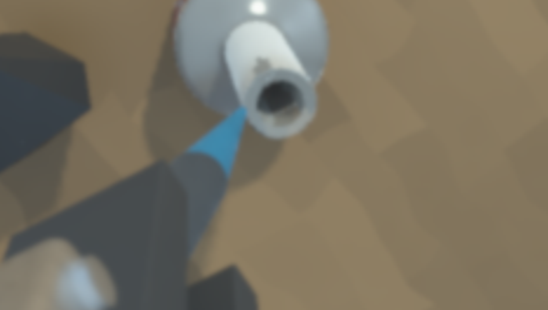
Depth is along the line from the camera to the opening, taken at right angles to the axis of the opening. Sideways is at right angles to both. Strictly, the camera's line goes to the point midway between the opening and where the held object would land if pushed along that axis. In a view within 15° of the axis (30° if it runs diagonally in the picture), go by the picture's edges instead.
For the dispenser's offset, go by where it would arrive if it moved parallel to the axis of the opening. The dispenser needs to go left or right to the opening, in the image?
Right

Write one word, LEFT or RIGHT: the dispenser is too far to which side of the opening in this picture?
LEFT

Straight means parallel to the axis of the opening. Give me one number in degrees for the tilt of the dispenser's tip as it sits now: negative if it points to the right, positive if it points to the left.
-12°

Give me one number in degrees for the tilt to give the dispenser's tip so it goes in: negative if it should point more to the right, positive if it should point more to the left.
+12°

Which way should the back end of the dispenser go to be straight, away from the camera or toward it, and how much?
Away from the camera, 7 degrees.

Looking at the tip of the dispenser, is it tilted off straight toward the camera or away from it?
Away

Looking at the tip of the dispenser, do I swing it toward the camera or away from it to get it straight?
Toward
